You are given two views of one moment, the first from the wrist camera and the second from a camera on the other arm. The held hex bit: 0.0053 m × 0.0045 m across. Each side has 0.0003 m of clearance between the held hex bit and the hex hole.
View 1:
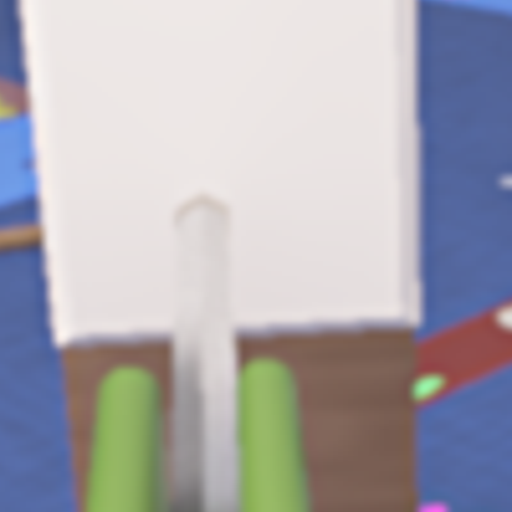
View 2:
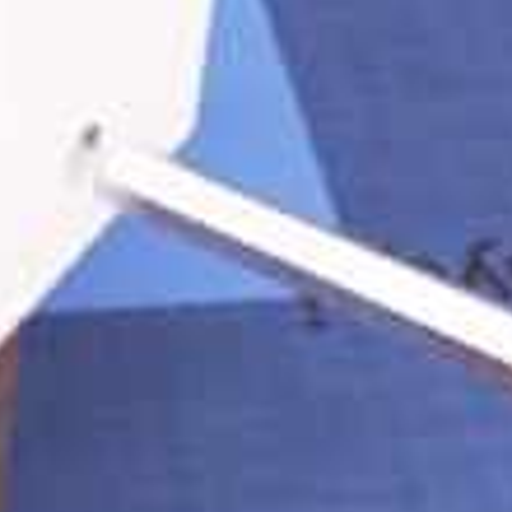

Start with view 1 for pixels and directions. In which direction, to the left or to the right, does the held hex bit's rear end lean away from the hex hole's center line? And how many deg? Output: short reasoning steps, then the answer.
Tip at (203, 229)
50 mm back along its center line: (206, 483)
If it were straight, that would be at (206, 483)
The difference has a component of 0.4 px to the left
At about 14.9 px/mm, that's 0.4 / 14.9 = 0.0 mm
Its rear end leans asin(0.0 / 50) = 0° that way
Answer: 0°

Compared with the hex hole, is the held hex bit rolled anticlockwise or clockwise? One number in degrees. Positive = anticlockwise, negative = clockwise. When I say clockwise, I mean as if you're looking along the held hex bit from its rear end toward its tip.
0
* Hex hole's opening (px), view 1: (203, 222)
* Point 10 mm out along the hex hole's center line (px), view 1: (204, 260)
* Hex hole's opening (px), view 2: (82, 156)
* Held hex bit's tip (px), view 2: (109, 167)
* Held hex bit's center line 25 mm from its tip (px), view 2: (431, 312)
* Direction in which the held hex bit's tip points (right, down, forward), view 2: [-0.81, -0.41, 0.42]
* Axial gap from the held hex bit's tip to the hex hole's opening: 2.2 mm
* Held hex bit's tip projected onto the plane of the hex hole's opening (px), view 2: (82, 155)
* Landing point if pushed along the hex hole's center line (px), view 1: (203, 221)
